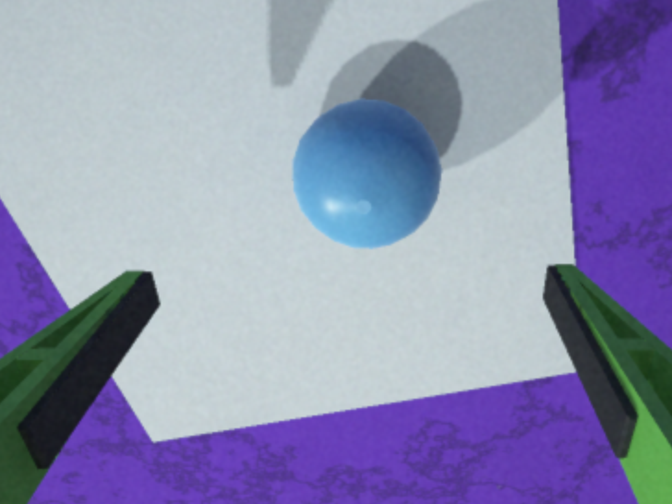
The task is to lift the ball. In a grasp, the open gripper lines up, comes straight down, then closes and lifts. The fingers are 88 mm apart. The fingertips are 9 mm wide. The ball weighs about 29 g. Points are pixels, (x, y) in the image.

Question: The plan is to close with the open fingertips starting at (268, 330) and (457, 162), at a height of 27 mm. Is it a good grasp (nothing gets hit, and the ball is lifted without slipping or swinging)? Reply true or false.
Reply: false
